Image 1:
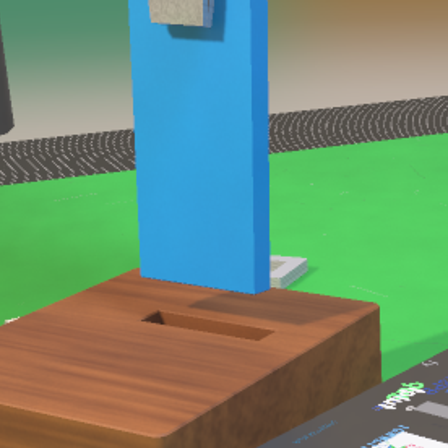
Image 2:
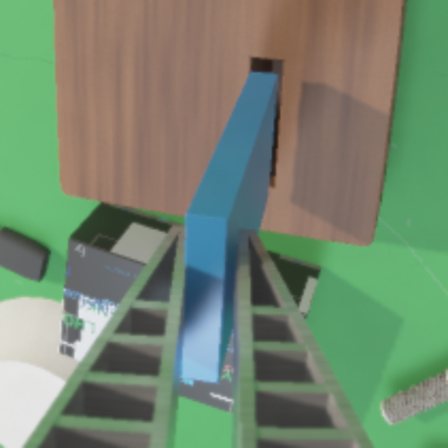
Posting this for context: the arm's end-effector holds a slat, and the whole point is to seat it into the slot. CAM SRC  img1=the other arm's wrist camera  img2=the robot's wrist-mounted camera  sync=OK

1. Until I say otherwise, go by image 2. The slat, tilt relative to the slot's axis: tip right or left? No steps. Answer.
Left

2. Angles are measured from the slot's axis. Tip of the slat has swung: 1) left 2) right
1

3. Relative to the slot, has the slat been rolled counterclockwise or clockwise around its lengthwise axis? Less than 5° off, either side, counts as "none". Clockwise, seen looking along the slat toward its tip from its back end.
none

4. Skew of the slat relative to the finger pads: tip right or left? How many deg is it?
9° right

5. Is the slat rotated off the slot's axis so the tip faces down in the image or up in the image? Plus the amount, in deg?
0°

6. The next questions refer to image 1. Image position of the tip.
(204, 283)

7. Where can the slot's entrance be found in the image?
(207, 324)

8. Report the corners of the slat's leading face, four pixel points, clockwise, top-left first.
(140, 277), (157, 272), (270, 289), (254, 295)

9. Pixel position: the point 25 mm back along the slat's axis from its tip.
(201, 178)

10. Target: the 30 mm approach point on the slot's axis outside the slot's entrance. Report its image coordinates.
(196, 202)

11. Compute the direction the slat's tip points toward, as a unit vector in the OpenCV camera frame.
[-0.03, 0.93, 0.36]

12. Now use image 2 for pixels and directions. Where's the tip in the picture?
(259, 136)

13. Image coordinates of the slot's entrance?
(263, 124)

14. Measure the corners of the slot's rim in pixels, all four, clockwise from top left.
(251, 57), (283, 61), (274, 187), (243, 182)

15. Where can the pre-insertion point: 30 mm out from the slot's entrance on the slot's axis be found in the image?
(233, 171)

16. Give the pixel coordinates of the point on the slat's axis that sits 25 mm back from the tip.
(244, 180)

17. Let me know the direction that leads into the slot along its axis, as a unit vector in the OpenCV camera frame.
[0.28, -0.36, 0.89]

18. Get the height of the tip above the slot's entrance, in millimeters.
10.0

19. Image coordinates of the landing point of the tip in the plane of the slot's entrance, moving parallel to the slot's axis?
(268, 122)

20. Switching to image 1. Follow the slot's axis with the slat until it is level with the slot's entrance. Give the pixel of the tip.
(208, 322)
